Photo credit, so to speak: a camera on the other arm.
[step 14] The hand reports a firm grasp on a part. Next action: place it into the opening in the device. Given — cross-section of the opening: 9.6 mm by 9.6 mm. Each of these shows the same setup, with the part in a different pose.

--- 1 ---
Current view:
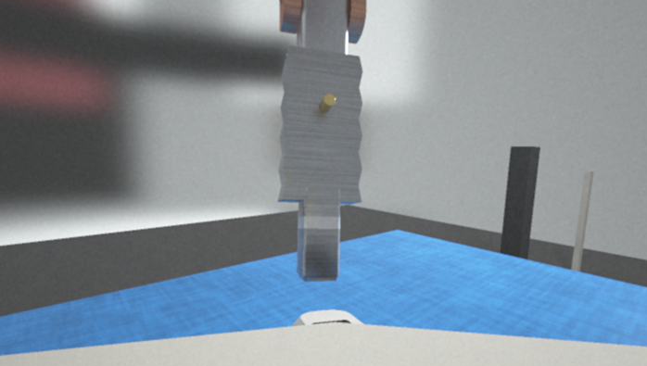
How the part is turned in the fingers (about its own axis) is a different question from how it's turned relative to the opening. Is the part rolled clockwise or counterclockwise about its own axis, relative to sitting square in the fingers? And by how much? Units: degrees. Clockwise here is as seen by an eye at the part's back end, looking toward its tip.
0°

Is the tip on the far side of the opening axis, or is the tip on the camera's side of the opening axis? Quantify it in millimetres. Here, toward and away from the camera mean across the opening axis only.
far side, 2.1 mm

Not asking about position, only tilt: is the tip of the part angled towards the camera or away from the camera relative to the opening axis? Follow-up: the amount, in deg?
towards, 1°
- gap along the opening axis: 11.1 mm

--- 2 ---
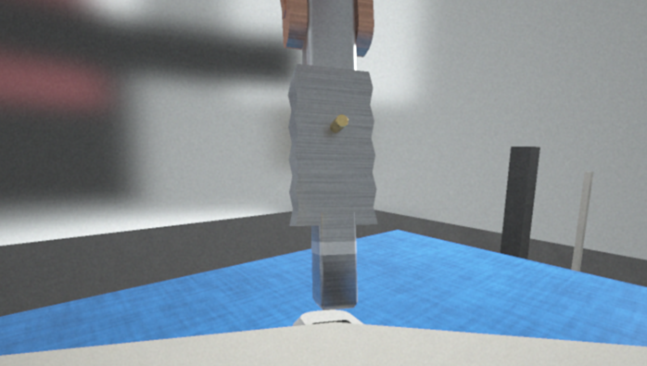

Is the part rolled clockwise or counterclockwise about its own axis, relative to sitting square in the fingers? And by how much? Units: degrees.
0°

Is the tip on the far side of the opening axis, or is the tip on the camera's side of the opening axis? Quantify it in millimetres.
0.0 mm

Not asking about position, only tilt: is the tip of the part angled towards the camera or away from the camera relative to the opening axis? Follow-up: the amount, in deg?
0°
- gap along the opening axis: 5.1 mm

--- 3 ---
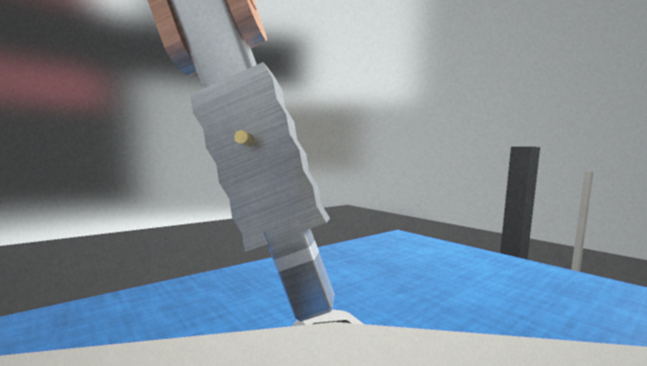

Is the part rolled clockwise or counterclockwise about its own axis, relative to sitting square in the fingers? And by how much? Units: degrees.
0°

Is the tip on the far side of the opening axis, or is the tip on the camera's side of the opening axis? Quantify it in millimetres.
camera's side, 1.2 mm

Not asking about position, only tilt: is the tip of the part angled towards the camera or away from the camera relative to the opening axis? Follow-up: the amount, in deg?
away, 5°
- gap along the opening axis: 4.3 mm

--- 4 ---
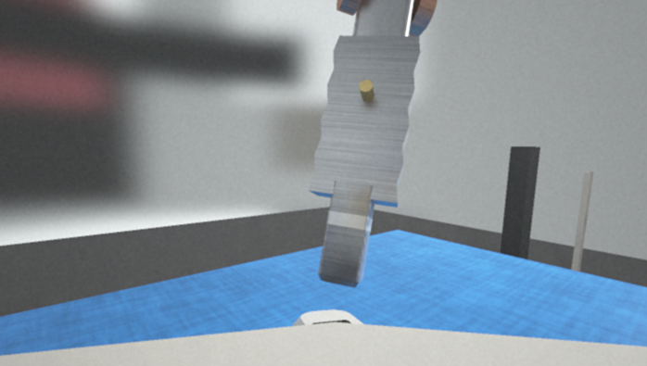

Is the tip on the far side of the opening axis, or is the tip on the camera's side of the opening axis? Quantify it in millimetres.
camera's side, 4.9 mm

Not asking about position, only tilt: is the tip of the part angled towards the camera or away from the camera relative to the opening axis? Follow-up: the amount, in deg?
towards, 2°
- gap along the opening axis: 11.5 mm

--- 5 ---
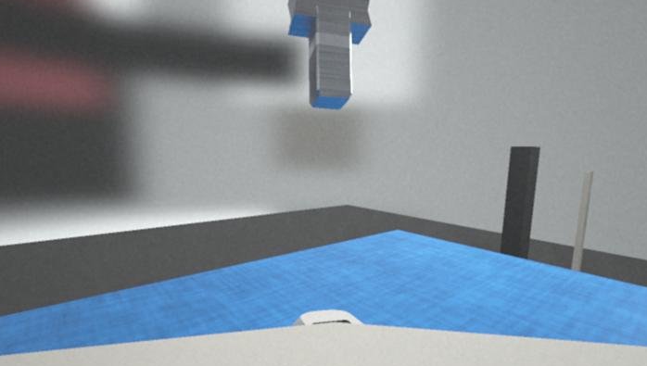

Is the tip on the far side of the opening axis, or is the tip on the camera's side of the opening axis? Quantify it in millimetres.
0.0 mm

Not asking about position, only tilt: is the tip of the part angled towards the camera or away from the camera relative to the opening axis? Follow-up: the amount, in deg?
0°
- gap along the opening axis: 55.5 mm

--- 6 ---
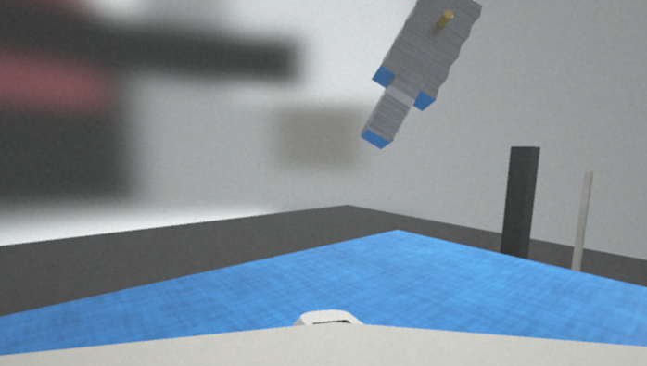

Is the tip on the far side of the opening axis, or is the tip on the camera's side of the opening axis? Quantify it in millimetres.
far side, 18.7 mm

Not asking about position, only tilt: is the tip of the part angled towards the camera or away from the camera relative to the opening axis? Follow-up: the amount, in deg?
towards, 11°
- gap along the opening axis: 50.4 mm

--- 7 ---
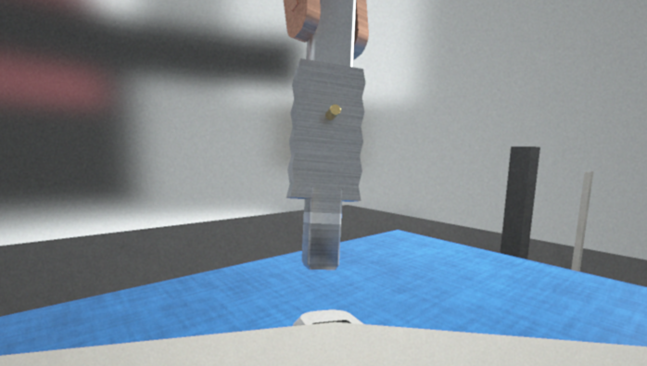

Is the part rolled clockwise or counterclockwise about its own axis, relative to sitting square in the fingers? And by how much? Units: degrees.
clockwise, 21°

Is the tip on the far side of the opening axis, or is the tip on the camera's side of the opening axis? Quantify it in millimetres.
far side, 12.9 mm

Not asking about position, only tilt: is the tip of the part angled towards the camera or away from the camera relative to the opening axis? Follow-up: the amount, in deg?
away, 1°
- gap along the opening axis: 12.5 mm

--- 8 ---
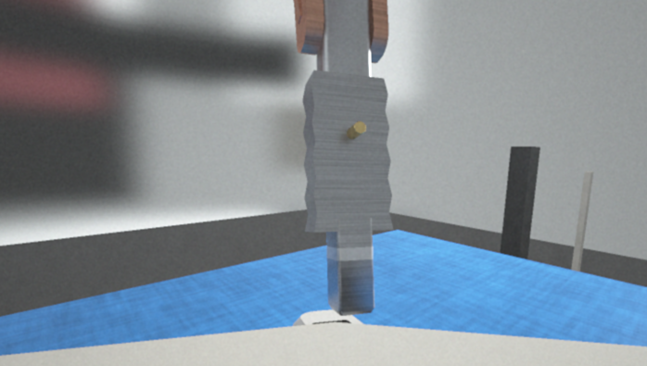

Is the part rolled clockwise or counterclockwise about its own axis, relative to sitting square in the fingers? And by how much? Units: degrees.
0°

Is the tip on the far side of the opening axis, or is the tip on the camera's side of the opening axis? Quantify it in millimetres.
far side, 0.9 mm

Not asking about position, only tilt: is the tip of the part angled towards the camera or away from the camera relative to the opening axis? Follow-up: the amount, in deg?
0°
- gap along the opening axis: 3.7 mm
